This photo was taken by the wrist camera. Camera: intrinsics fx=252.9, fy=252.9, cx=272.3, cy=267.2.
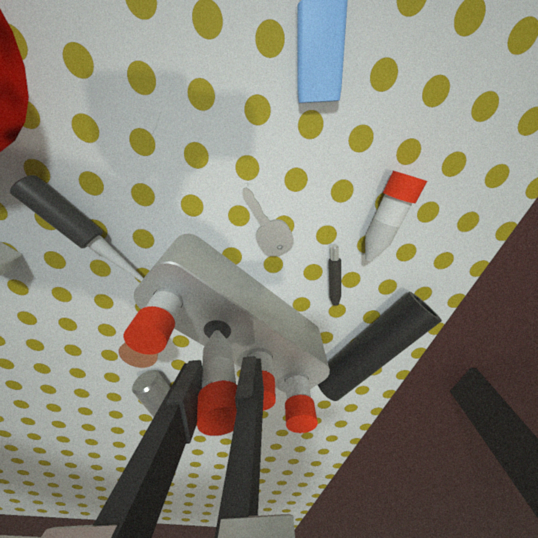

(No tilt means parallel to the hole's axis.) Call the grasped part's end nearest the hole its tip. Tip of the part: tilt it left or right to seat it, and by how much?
Right by 11°
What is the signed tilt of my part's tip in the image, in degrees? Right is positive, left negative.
-11°
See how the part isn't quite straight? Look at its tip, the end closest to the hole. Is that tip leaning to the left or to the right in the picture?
Left
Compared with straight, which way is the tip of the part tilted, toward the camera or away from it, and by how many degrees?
Away from the camera, 4°
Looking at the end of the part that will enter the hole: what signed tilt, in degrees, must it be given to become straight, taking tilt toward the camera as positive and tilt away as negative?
4°
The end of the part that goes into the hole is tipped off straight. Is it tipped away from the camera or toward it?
away
